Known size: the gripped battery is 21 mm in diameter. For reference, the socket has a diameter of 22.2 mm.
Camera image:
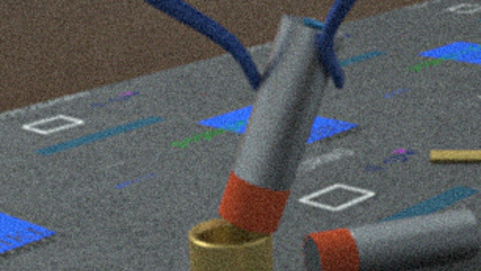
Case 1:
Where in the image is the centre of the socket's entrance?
(230, 231)

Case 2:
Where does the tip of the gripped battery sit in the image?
(247, 220)

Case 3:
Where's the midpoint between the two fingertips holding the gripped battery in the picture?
(299, 86)

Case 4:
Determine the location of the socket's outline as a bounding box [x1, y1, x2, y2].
[197, 220, 262, 243]

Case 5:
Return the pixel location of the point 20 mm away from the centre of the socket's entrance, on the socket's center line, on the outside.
(227, 175)

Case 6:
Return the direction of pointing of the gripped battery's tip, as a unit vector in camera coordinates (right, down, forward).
[-0.30, 0.91, 0.29]

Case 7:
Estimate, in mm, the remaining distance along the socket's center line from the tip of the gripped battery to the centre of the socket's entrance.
3.5 mm

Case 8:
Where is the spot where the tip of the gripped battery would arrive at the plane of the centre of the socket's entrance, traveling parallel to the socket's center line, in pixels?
(247, 230)

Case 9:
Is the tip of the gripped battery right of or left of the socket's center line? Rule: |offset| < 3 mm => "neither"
Right

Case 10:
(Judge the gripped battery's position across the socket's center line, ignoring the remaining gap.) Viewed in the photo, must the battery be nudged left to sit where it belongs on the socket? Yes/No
Yes

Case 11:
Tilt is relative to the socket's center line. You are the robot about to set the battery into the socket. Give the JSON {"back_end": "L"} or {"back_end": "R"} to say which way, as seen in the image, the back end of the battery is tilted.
{"back_end": "R"}

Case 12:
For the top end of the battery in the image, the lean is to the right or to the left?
right

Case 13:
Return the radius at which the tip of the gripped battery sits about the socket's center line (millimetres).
6.0 mm
